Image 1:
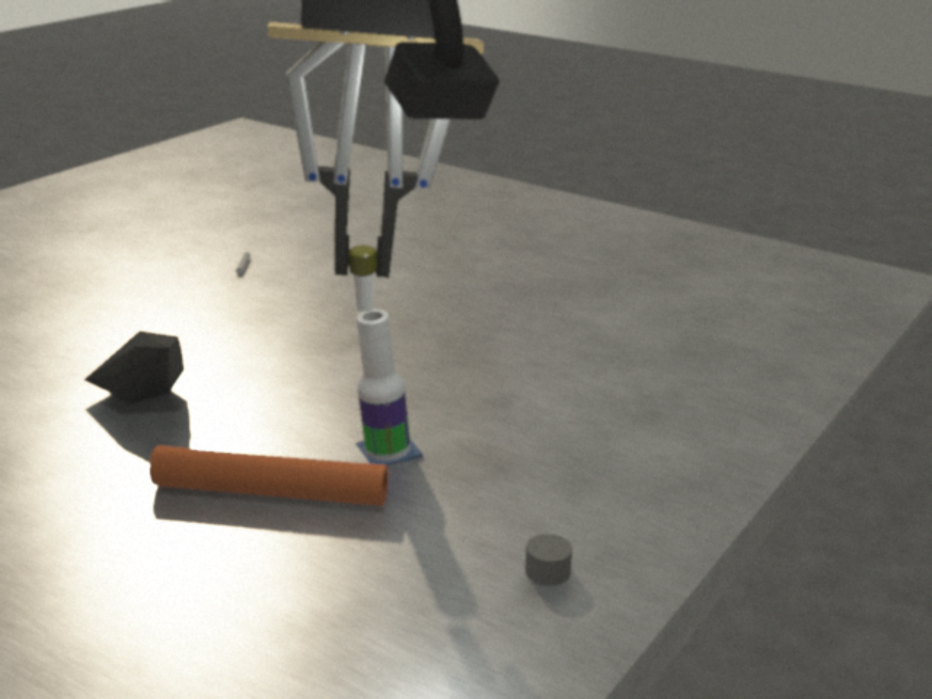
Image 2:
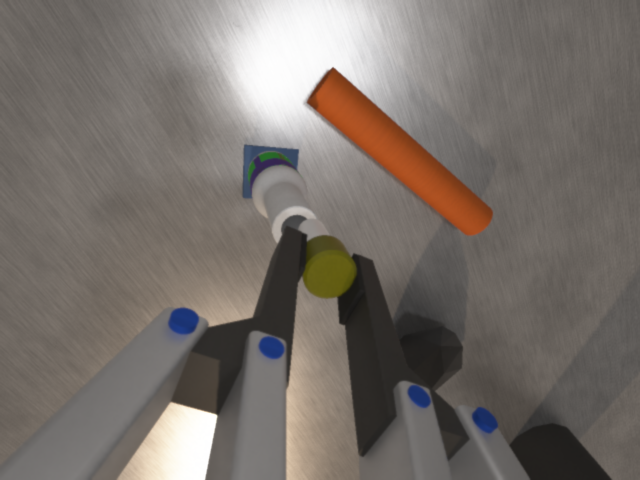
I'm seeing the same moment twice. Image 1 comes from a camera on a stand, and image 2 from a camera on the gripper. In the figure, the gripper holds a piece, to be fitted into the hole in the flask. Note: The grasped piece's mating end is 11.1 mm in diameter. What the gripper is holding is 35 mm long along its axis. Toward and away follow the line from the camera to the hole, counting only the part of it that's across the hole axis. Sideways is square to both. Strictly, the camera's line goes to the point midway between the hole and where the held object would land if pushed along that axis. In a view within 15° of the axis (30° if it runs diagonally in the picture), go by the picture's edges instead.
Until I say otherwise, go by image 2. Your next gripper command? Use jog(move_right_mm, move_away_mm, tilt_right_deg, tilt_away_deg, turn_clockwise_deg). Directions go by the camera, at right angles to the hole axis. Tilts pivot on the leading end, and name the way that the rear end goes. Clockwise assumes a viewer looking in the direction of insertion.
jog(-4.7, -0.2, 2, 2, 0)
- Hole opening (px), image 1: (372, 316)
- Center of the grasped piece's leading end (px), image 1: (365, 307)
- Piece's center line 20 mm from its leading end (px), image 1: (363, 275)
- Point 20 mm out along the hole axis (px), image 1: (368, 284)
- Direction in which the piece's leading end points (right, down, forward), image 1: [0.01, 0.88, 0.48]
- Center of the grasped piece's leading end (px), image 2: (311, 231)
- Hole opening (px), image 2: (296, 229)
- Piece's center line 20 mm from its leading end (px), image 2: (321, 253)
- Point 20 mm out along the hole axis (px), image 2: (306, 251)
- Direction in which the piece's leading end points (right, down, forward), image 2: [-0.17, -0.37, 0.91]
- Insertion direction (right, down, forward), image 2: [-0.22, -0.39, 0.89]
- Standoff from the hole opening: 7.4 mm
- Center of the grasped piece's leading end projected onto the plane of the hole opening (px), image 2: (307, 224)
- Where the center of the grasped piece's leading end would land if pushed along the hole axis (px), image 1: (366, 319)
